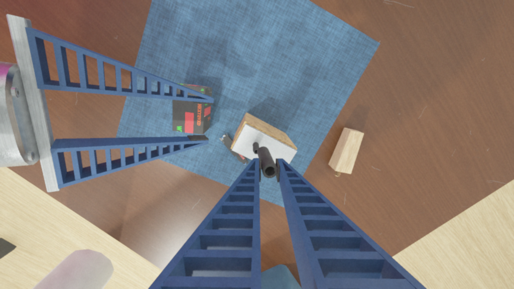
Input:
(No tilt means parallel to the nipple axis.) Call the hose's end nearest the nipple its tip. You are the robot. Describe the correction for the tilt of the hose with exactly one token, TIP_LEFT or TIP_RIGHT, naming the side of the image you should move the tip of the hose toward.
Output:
TIP_RIGHT
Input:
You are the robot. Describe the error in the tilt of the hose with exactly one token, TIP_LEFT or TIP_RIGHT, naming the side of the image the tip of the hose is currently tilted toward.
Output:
TIP_LEFT
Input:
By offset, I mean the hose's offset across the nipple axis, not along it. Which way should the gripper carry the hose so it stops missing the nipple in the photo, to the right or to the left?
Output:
It should carry it to the left.
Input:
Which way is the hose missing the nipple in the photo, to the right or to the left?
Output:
It's missing it to the right.
